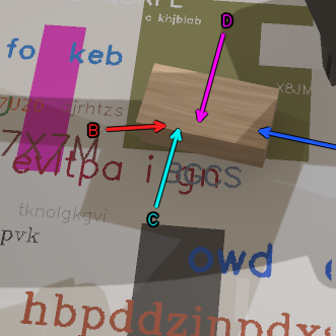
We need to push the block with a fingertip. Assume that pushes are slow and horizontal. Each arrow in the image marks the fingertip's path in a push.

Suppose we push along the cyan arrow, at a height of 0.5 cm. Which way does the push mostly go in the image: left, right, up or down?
up

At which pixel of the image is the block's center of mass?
[208, 115]

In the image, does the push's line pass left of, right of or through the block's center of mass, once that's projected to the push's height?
Left of it

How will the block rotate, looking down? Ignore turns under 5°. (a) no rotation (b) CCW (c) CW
c
